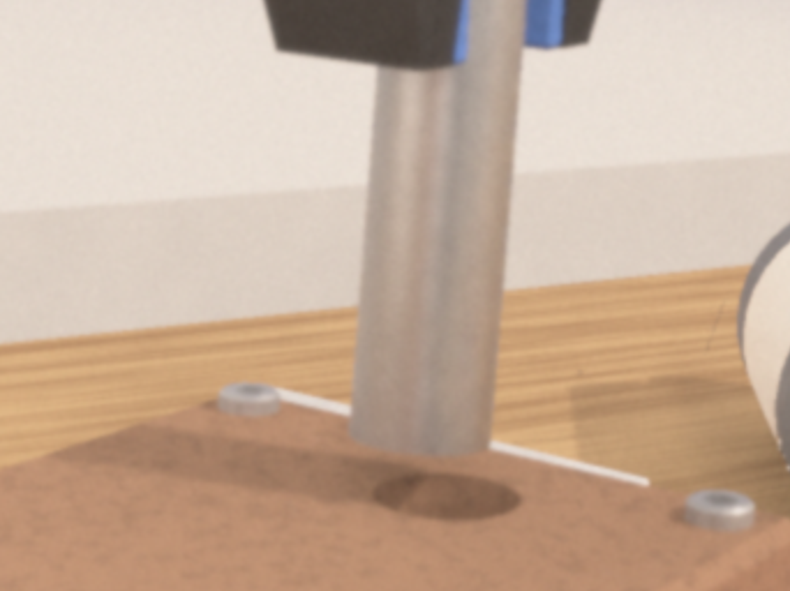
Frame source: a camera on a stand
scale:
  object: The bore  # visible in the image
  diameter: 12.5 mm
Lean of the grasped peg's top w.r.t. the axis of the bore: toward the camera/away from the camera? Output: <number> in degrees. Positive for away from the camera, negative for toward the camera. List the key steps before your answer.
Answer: If it were straight, the grasped peg would be seen about 73° from end-on
It's seen about 77° from end-on
Its top leans 77 - 73 = 4° away from the camera, so its leading end points toward the camera
Final answer: 4
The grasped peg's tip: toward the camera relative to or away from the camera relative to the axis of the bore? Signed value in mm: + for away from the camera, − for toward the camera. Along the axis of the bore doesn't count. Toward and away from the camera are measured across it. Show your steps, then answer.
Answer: Leading end at (419, 438), bore at (446, 496)
Gap along the axis ≈ 4.3 mm
Pushed straight in, it lands at (417, 487)
Its miss has a component of 7.2 px away from the camera
Scale that way ≈ 3.72 px/mm
Offset = 7.2 / 3.72 = 1.9 mm
Final answer: 1.9
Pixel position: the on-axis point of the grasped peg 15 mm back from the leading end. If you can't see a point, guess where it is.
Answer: (433, 261)
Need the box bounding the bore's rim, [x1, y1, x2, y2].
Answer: [372, 473, 521, 520]
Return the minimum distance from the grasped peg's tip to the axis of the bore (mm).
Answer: 3.1
